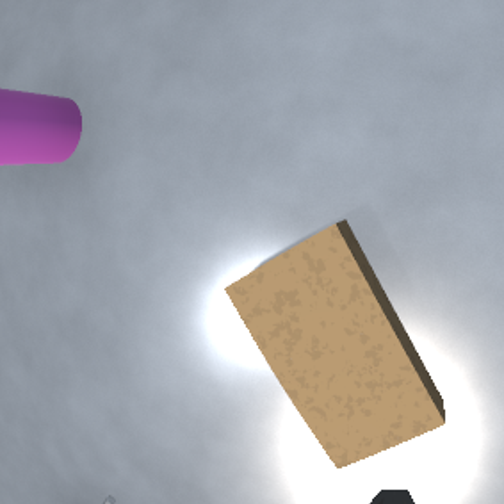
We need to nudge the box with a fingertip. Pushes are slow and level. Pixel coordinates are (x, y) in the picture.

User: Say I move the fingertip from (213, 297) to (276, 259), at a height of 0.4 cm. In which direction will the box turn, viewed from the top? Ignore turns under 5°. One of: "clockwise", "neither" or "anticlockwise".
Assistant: clockwise
